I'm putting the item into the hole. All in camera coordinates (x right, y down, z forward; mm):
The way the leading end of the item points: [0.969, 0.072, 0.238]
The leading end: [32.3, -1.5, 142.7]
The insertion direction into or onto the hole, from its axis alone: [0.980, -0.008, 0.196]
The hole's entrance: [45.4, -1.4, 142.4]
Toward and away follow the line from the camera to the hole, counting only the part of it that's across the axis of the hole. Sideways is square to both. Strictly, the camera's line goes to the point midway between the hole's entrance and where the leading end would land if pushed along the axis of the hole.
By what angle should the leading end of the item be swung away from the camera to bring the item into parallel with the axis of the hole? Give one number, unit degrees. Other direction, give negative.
-2.4
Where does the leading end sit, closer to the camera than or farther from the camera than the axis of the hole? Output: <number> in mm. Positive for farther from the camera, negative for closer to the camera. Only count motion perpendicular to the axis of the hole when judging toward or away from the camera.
2.9
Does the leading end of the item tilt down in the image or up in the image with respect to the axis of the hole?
Down
